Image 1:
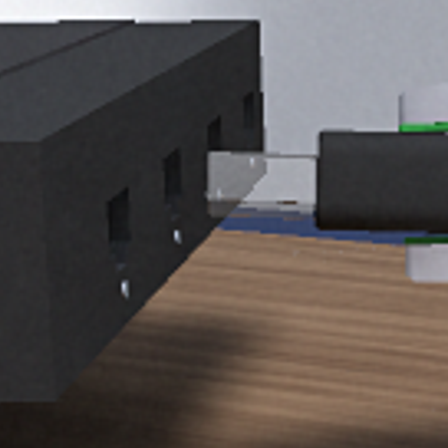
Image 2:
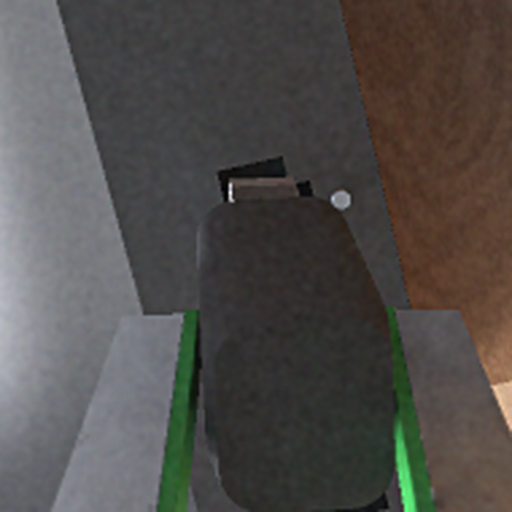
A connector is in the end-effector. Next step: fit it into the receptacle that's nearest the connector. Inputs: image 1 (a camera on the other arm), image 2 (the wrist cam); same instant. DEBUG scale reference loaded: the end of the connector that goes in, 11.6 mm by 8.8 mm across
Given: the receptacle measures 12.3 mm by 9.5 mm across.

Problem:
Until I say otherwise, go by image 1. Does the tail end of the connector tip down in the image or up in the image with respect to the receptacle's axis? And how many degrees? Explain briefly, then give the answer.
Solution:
Leading end at (209, 176)
30 mm back along its center line: (421, 183)
If it were straight, that would be at (421, 171)
The difference has a component of 12.1 px down in the image
At about 6.99 px/mm, that's 12.1 / 6.99 = 1.7 mm
Its tail end leans asin(1.7 / 30) = 3° that way, so its leading end points up in the image
Final answer: 3° down
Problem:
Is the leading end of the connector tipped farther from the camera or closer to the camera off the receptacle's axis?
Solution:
Closer
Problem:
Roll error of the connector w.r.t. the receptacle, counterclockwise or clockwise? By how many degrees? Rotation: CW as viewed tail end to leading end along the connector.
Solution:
11° clockwise
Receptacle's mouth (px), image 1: (173, 177)
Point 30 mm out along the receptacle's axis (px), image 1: (385, 172)
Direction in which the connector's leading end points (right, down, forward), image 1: [-0.99, -0.03, -0.15]
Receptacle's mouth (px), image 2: (262, 216)
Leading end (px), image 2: (263, 232)
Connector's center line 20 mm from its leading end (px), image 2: (278, 297)
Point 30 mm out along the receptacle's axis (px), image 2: (269, 355)
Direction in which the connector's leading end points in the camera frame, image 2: [-0.03, -0.09, 1.00]
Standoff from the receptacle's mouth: 5.1 mm
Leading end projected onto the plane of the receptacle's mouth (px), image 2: (262, 213)
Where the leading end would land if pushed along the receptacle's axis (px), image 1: (173, 177)
